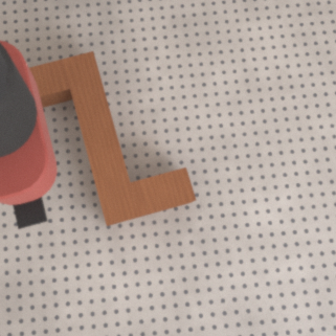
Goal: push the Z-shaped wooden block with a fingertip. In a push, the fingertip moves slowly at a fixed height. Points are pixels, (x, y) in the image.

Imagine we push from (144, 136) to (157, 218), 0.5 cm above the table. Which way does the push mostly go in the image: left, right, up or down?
down

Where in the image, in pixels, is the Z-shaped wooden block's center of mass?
(100, 138)

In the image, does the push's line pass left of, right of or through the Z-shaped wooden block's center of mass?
Right of it

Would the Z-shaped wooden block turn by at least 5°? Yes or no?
Yes
